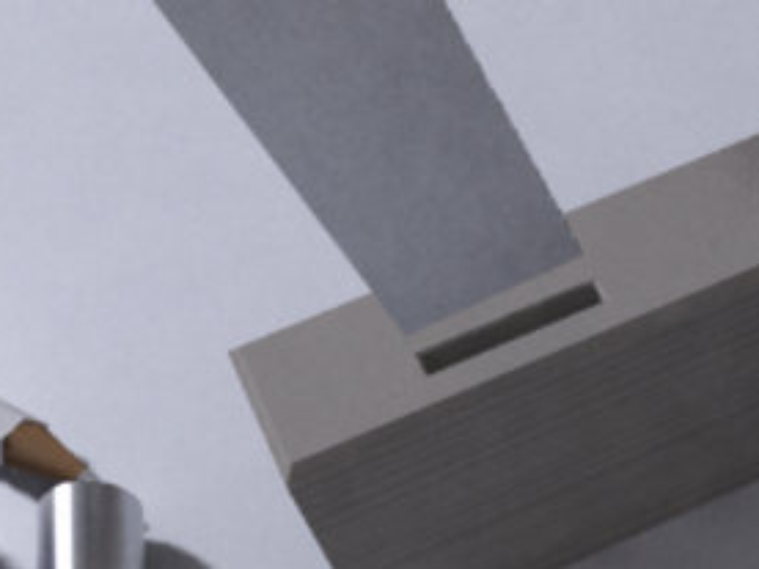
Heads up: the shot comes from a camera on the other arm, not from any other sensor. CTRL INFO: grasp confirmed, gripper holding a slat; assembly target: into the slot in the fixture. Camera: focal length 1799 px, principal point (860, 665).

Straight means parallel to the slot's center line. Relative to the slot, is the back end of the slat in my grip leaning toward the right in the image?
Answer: No
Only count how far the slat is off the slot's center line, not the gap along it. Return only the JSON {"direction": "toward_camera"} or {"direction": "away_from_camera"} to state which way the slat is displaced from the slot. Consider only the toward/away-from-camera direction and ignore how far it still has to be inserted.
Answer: {"direction": "toward_camera"}
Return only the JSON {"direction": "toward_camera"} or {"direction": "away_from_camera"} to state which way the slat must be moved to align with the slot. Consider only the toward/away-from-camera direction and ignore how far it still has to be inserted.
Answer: {"direction": "away_from_camera"}
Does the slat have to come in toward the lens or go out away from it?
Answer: out
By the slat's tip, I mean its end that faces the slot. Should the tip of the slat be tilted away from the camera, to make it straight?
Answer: No
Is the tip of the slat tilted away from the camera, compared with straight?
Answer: Yes
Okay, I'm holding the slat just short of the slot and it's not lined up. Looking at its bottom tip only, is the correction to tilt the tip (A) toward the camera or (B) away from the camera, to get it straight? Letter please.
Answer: A
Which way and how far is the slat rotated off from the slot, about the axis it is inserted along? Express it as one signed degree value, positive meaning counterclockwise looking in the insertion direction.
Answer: -7°
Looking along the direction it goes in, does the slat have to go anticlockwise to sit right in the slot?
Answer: Yes
